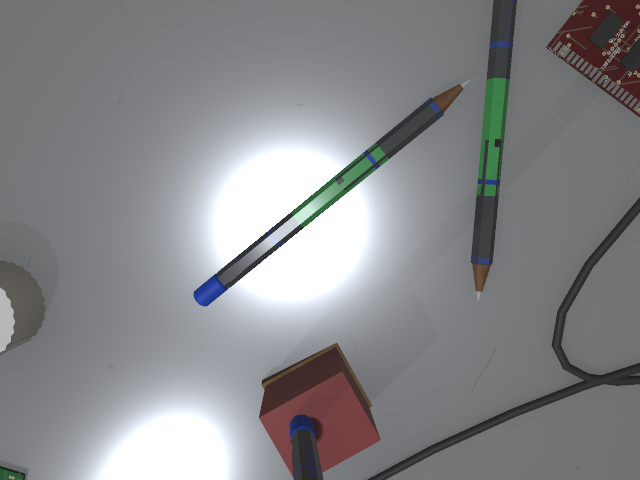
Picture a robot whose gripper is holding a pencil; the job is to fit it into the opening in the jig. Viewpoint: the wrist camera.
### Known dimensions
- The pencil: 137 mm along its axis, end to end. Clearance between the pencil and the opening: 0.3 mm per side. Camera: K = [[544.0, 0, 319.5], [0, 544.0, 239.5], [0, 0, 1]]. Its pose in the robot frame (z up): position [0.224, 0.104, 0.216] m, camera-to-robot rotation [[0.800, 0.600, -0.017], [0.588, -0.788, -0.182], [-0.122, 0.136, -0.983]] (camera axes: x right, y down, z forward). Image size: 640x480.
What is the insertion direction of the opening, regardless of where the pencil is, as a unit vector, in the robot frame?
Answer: [-0.07, -0.16, -0.98]
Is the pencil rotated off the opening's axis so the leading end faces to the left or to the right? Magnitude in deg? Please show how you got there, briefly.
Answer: Leading end at (301,424)
30 mm back along its center line: (306,461)
If it were straight, that would be at (301,464)
The difference has a component of 4.9 px to the right
At about 3.4 px/mm, that's 4.9 / 3.4 = 1.4 mm
Its back end leans asin(1.4 / 30) = 3° that way, so its leading end points to the left
=> 3° left
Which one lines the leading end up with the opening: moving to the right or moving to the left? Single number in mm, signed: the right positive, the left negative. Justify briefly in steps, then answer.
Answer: Leading end at (301,424), opening at (310,430)
Gap along the axis ≈ 0.3 mm
Pushed straight in, it lands at (301,424)
Its miss has a component of 9.1 px to the left
Scale that way ≈ 2.86 px/mm
Offset = 9.1 / 2.86 = 3.2 mm
=> 3.2
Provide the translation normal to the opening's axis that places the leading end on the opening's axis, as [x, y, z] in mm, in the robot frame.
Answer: [3.9, 0.1, -0.3]
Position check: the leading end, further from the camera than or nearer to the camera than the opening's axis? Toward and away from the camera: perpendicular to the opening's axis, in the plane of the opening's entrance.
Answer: nearer
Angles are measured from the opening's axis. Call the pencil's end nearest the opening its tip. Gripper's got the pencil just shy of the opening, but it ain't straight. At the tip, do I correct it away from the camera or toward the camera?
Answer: Toward
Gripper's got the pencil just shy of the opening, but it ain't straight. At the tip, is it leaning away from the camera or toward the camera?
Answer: Away
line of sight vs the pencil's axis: 20°
